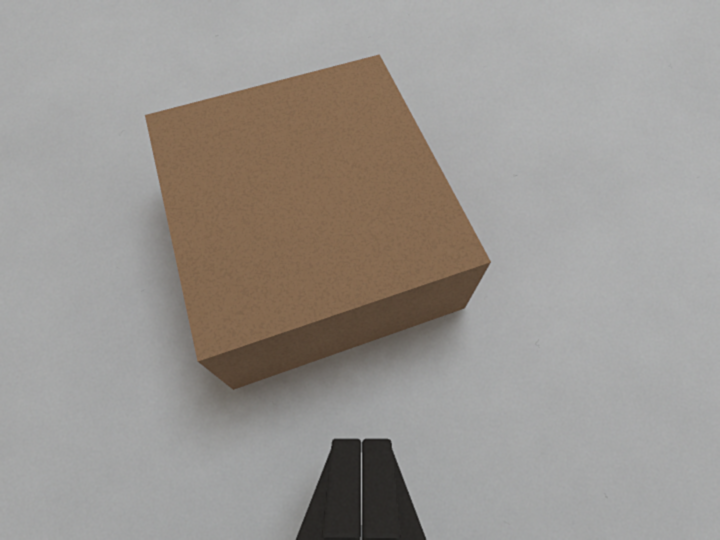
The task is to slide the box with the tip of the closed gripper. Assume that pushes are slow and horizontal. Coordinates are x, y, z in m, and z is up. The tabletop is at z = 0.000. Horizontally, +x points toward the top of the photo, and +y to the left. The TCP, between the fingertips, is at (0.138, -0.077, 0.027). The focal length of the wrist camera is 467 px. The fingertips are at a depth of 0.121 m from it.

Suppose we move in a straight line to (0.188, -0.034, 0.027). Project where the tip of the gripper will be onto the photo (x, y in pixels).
(223, 276)

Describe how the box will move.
It slides, and turns clockwise by about 25° (seen from above).

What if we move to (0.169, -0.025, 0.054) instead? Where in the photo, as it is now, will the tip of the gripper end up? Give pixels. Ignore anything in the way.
(144, 301)

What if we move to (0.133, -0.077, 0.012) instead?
(361, 473)
